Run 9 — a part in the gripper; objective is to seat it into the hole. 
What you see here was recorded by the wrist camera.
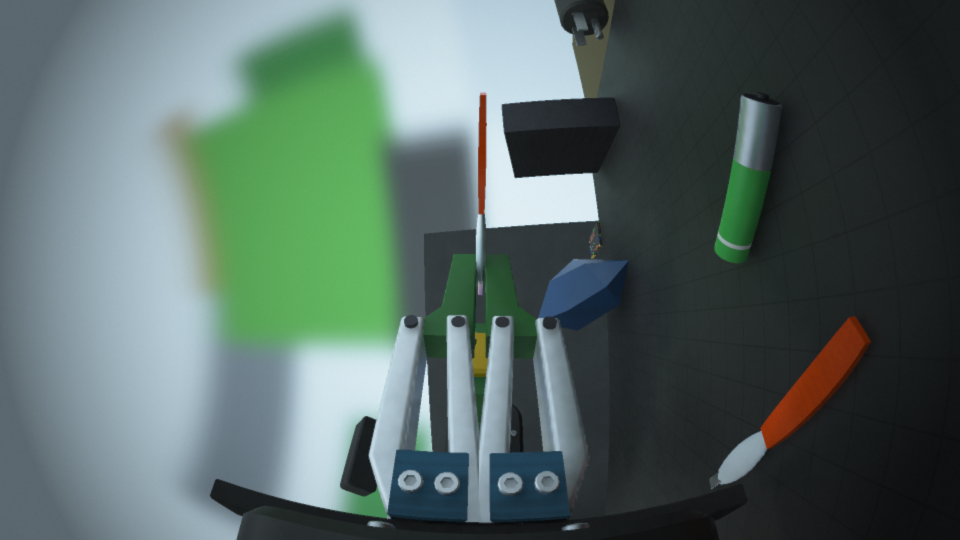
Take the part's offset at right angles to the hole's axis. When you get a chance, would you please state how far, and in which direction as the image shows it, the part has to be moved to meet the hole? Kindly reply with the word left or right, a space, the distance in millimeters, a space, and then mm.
left 4.2 mm
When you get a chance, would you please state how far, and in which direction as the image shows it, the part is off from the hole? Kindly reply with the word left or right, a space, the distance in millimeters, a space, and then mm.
right 4.2 mm
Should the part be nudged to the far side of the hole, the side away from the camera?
No
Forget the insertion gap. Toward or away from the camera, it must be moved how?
Toward the camera
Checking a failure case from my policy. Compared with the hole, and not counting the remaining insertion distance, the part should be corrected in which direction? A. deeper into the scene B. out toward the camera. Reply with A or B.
B
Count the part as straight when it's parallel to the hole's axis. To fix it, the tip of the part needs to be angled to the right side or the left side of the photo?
It needs to be angled to the right side.
